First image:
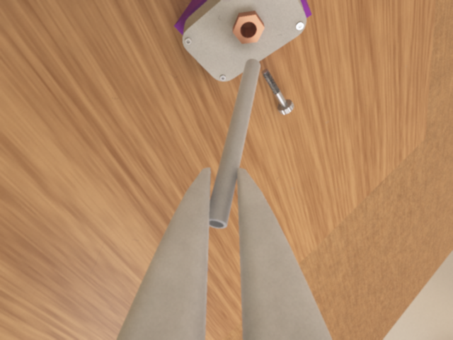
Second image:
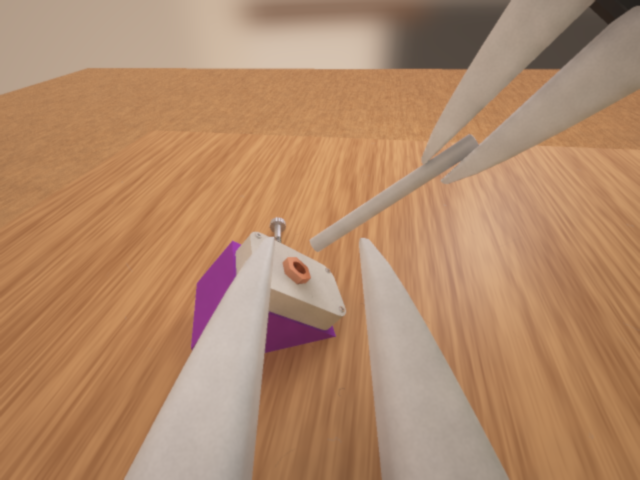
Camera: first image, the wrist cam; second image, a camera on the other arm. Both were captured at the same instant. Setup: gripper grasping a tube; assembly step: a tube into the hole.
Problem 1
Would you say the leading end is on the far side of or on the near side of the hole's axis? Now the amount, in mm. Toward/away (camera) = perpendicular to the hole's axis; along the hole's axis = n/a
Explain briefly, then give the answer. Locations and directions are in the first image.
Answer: The first image: leading end at (252, 65), hole at (248, 30)
The second image: leading end at (314, 245), hole at (299, 267)
Let g be the gap along the axis, d the offset away from the first image's camera, and s the offset to the right in the first image
s ≈ 0.4 mm
In the first image it looks 20.0 mm out along the axis: 0.48 g + 0.88 d = 20.0
In the second image it looks 16.4 mm out along the axis: 0.89 g + 0.45 d - 0.07 s = 16.4
Solving: g = 9.6 mm, d = 17.5 mm
=> far side, 17.5 mm
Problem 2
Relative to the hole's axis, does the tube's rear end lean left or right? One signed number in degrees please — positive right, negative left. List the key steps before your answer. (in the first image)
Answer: Leading end at (252, 65)
50 mm back along its center line: (238, 124)
If it were straight, that would be at (258, 123)
The difference has a component of 19.7 px left
At about 1.93 px/mm, that's 19.7 / 1.93 = 10.2 mm
Its rear end leans asin(10.2 / 50) = 12° that way, so its leading end points right
=> -12
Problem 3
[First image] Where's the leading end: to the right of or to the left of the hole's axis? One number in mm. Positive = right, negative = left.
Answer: 0.4
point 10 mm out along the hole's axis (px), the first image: (249, 39)
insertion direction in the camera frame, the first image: [-0.01, -0.82, 0.58]
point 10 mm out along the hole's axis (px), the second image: (310, 256)
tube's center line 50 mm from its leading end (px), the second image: (382, 201)
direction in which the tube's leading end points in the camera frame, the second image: [-0.79, 0.52, 0.32]
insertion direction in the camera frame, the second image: [-0.66, 0.67, 0.35]
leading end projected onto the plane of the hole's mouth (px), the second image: (304, 255)
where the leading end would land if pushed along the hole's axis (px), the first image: (251, 56)
